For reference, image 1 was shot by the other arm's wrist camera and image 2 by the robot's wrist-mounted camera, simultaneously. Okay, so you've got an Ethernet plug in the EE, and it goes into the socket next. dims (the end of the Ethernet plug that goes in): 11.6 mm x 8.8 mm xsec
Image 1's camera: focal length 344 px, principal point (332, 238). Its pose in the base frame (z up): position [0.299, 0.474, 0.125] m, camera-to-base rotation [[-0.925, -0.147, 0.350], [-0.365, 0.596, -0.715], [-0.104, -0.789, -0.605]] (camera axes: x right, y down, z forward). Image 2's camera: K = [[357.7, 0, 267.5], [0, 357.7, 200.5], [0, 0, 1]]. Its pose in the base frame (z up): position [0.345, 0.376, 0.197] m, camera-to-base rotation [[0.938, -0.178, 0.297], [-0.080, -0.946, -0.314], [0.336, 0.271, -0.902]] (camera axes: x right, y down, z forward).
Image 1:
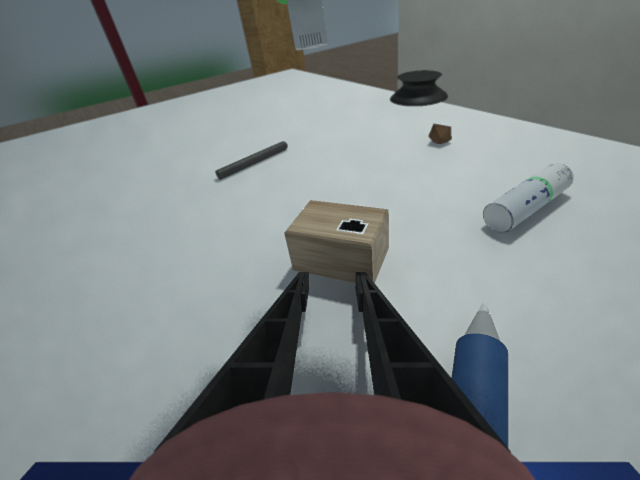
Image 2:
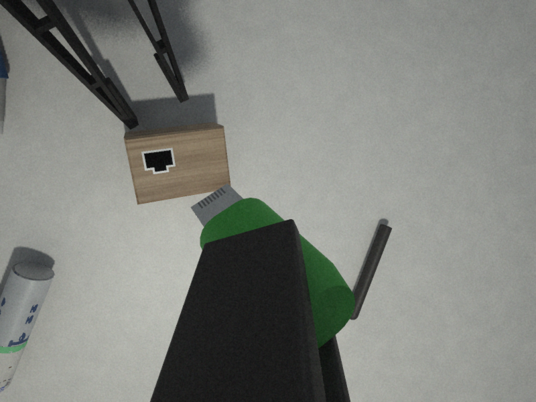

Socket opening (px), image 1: (352, 226)
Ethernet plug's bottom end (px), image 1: (312, 47)
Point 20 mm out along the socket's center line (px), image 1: (349, 191)
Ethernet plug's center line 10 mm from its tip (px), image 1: (306, 15)
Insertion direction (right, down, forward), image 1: [0.10, 0.79, 0.61]
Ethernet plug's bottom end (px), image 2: (214, 203)
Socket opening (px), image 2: (158, 159)
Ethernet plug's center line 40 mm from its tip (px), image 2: (289, 292)
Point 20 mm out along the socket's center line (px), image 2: (161, 167)
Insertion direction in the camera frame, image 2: [-0.34, -0.27, 0.90]
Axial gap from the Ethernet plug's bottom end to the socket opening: 78 mm
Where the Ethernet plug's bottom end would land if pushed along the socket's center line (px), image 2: (180, 157)
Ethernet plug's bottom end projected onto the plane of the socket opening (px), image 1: (333, 223)
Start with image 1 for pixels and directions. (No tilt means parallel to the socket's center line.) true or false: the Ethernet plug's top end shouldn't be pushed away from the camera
true
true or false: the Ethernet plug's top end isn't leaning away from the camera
false
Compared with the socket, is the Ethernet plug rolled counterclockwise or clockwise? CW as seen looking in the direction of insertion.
Counterclockwise
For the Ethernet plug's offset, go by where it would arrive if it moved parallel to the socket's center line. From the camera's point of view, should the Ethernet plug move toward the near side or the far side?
Toward the near side.
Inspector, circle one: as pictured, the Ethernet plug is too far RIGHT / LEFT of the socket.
Left
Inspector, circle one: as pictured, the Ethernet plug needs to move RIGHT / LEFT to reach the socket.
Right
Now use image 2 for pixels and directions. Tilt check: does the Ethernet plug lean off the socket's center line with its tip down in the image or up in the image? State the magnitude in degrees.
Up, 9 degrees
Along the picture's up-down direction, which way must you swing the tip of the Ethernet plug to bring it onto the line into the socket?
Downward
